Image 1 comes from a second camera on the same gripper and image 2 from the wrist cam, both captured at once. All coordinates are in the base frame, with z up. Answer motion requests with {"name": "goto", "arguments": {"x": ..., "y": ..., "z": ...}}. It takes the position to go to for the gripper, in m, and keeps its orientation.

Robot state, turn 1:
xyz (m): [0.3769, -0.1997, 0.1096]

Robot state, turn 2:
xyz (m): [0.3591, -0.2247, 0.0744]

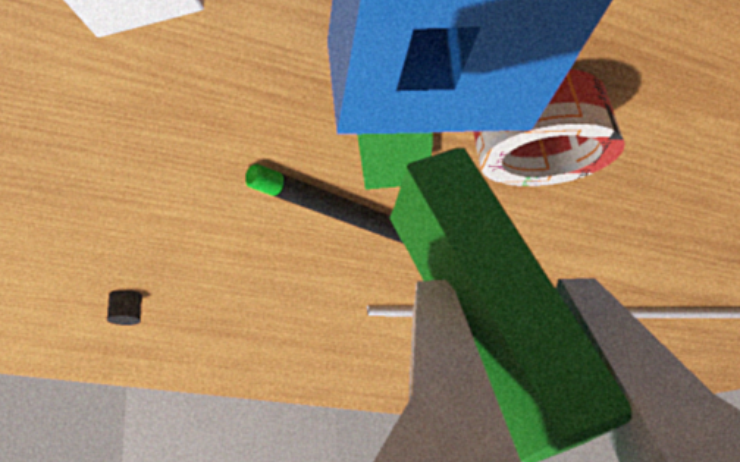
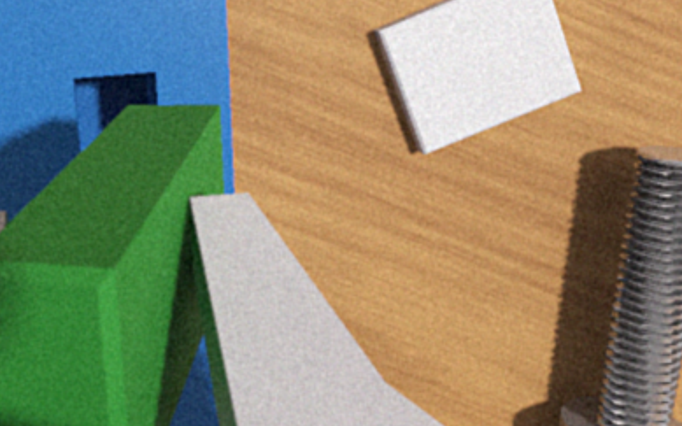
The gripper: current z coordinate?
0.0744
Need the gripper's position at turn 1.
[0.3769, -0.1997, 0.1096]
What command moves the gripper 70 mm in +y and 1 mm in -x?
{"name": "goto", "arguments": {"x": 0.3581, "y": -0.1547, "z": 0.0744}}
